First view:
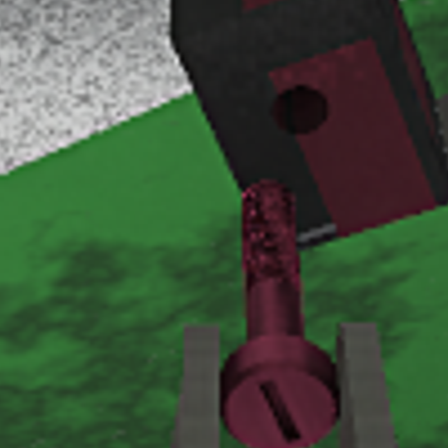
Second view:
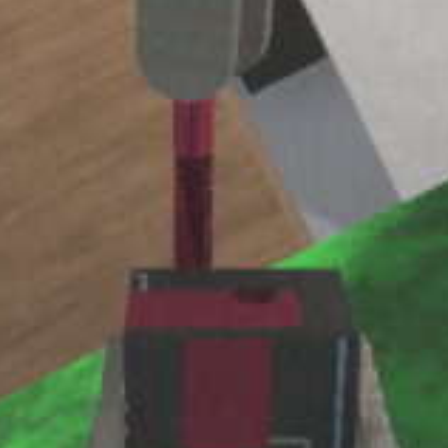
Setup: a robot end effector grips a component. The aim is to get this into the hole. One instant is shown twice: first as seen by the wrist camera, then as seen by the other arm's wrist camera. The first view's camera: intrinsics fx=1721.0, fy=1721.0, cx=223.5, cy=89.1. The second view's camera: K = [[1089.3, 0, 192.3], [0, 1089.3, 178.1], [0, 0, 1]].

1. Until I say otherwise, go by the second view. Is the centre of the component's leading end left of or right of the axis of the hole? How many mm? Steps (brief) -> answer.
Leading end at (192, 264), hole at (255, 294)
Gap along the axis ≈ 1.5 mm
Pushed straight in, it lands at (192, 274)
Its miss has a component of 62.7 px left
Scale that way ≈ 6.92 px/mm
Offset = 62.7 / 6.92 = 9.1 mm
So: 9.1 mm left
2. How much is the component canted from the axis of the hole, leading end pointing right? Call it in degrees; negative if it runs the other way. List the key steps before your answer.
Leading end at (192, 264)
20 mm back along its center line: (193, 134)
If it were straight, that would be at (192, 134)
The difference has a component of 0.9 px right
At about 7.09 px/mm, that's 0.9 / 7.09 = 0.1 mm
Its rear end leans asin(0.1 / 20) = 0° that way
So: 0
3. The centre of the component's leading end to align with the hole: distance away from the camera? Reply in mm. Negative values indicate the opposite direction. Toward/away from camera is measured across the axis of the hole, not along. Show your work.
The second view: leading end at (192, 264), hole at (255, 294)
The first view: leading end at (267, 201), hole at (300, 110)
Let g be the gap along the axis, d the offset away from the second view's camera, and s the offset to the right in the second view
s ≈ -9.1 mm
In the second view it looks 4.2 mm out along the axis: 0.9 g + 0.43 d + 0.01 s = 4.2
In the first view it looks -4.5 mm across the axis (right is positive): -0.97 d - 0.23 s = -4.5
Solving: g = 1.5 mm, d = 6.8 mm
So: -6.8
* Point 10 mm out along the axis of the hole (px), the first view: (305, 162)
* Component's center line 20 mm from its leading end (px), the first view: (274, 315)
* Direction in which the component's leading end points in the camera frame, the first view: [-0.01, -0.51, 0.86]
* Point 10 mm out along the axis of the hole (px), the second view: (256, 229)
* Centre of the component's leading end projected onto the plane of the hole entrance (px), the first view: (267, 193)
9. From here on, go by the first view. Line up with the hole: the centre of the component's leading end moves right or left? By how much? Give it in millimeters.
4.3 mm right
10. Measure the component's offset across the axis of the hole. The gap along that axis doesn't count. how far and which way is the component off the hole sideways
4.3 mm left
